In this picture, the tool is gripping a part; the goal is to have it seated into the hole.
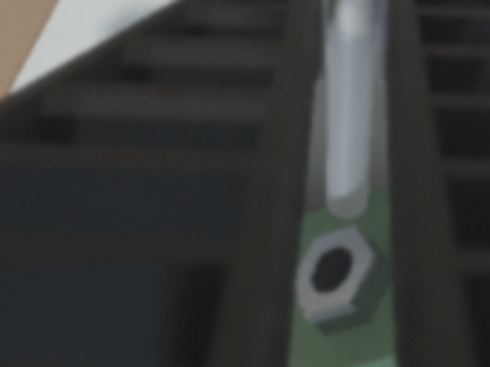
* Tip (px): (347, 201)
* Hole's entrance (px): (331, 269)
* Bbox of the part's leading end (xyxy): [327, 183, 366, 218]
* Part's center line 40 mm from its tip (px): (352, 27)
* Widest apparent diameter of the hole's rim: 52 px
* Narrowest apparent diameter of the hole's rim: 35 px
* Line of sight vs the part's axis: 35°
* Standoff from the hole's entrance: 3.0 mm
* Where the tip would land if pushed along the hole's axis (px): (356, 211)
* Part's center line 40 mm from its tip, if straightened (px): (199, 48)

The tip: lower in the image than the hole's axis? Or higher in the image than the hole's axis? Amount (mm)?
Higher, 9.2 mm

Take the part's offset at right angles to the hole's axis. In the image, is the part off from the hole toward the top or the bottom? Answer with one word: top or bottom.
top

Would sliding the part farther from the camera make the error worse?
Yes

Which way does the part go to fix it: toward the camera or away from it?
Toward the camera, 4.4 mm.

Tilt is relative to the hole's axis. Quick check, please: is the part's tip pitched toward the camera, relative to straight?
No

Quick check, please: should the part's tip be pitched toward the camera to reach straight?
Yes

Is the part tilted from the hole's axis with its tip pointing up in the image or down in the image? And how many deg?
Down, 24°
